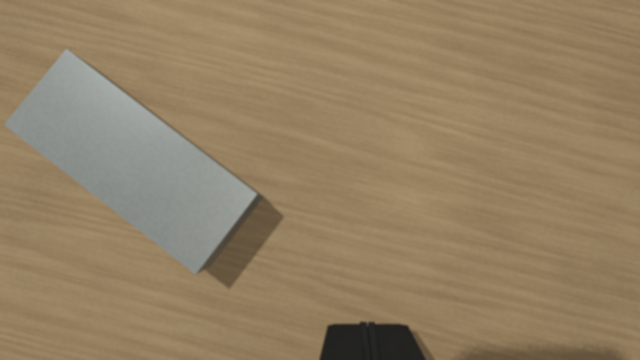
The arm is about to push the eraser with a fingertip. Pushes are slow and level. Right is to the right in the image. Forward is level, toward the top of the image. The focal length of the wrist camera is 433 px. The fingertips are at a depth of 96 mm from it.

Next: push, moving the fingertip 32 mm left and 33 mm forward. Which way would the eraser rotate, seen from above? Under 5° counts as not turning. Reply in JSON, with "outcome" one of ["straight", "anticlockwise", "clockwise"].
{"outcome": "anticlockwise"}
